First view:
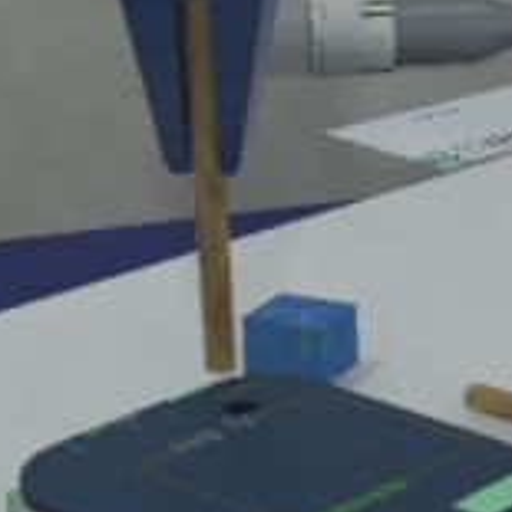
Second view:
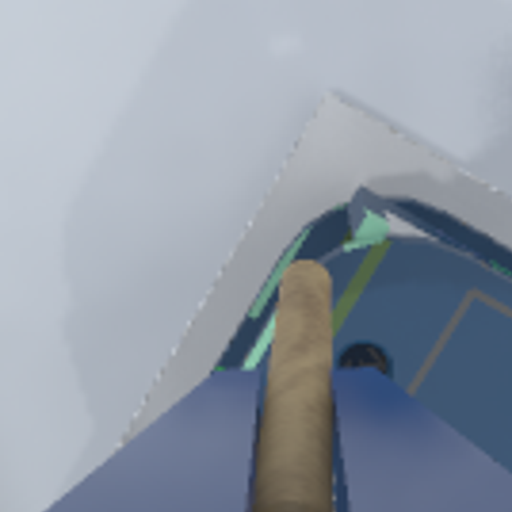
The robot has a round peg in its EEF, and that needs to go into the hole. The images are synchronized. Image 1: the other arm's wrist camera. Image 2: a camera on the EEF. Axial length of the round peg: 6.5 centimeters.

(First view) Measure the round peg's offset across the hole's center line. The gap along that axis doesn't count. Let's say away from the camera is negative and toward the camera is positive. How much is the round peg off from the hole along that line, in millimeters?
-12 mm
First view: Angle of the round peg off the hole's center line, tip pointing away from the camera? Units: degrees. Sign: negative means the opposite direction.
-2
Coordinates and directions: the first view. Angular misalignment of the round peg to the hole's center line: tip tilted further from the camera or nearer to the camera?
Nearer
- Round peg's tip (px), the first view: [220, 369]
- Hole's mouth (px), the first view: [240, 405]
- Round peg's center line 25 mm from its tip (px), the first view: [212, 228]
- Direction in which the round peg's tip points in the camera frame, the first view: [0.05, 0.95, 0.31]
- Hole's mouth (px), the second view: [363, 370]
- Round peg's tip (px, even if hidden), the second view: [305, 282]
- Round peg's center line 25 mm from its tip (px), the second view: [301, 352]
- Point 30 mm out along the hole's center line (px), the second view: [379, 487]
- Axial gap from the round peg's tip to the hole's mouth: 2 mm
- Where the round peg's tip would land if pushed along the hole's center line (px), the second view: [305, 277]
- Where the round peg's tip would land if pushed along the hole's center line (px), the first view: [221, 379]
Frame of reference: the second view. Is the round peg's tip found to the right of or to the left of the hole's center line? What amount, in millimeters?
5 mm left
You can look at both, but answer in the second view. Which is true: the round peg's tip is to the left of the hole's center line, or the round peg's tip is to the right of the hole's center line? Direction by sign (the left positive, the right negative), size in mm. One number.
5
